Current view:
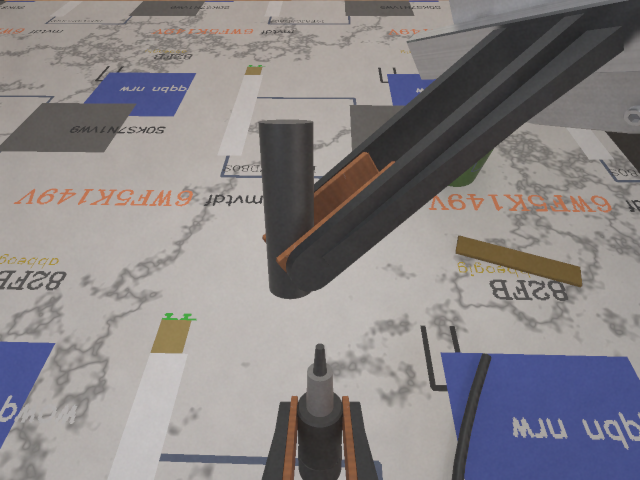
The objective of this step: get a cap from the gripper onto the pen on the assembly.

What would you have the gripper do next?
Move the cap 7 mm right and 2 mm away from the camera. Then slide it straight on.
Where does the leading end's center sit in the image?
[291, 287]
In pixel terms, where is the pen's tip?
[320, 346]
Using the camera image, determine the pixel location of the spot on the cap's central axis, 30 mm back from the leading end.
[287, 165]
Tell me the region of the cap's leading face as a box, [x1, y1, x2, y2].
[269, 276, 314, 299]
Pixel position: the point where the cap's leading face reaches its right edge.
[314, 286]
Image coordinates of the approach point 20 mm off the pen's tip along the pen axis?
[320, 283]
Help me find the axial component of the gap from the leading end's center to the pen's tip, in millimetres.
20 mm
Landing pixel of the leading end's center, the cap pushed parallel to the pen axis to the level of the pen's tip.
[294, 352]
